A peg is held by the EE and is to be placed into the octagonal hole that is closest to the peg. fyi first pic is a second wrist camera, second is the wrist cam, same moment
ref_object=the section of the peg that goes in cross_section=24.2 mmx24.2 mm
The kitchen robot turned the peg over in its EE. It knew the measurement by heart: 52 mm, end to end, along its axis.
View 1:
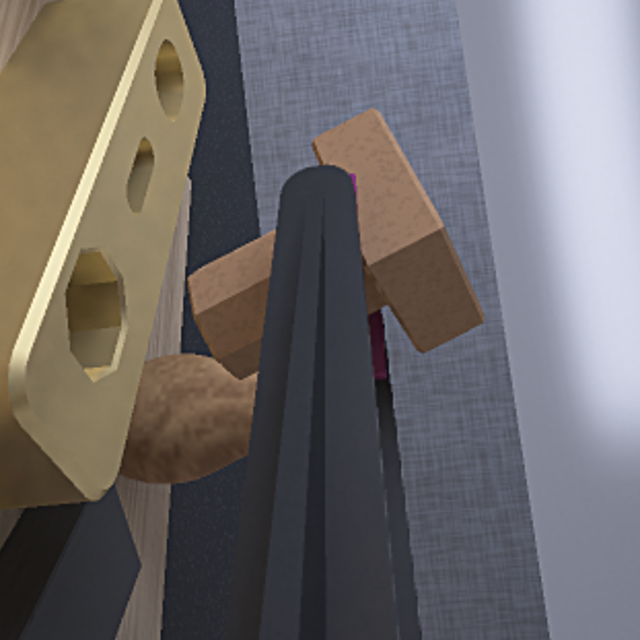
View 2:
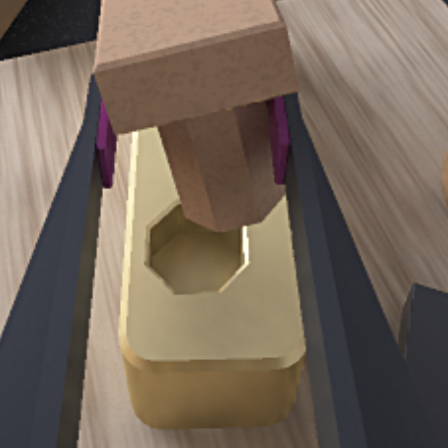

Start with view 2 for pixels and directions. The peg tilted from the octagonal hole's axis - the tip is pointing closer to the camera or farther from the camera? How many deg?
Closer, 14.9°
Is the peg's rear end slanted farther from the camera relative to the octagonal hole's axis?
Yes
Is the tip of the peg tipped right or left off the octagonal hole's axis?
Right
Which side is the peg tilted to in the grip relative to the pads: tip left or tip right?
Right
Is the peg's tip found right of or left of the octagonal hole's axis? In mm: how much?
Right, 9.1 mm
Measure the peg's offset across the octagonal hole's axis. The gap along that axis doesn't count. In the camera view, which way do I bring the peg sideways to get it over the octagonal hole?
To the left
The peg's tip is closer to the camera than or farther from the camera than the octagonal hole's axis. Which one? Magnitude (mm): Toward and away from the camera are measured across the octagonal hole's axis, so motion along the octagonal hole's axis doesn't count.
Farther, 0.5 mm
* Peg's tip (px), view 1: (215, 324)
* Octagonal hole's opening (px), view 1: (99, 311)
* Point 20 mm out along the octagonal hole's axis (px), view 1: (191, 300)
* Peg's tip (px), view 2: (233, 194)
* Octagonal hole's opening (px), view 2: (196, 244)
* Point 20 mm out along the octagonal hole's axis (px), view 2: (195, 201)
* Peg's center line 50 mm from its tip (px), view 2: (185, 13)
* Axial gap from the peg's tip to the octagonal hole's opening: 22.7 mm
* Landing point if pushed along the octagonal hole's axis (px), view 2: (231, 243)
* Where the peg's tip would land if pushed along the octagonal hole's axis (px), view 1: (115, 336)
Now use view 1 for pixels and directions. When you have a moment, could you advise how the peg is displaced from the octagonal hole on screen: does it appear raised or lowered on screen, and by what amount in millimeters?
Lowered, 5.6 mm
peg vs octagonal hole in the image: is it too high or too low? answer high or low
low
